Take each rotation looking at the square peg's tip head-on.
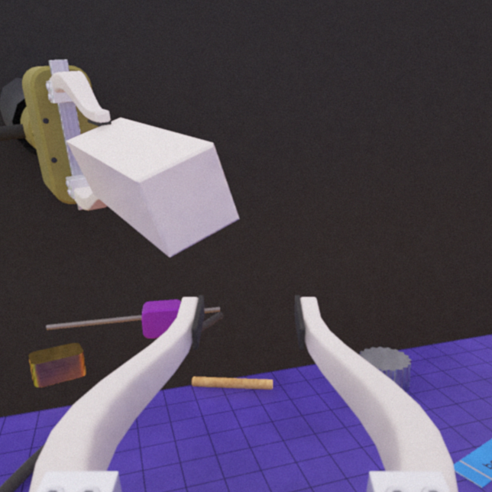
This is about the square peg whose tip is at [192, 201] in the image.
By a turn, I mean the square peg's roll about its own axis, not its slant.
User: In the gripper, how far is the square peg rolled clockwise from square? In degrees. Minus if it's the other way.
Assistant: -16
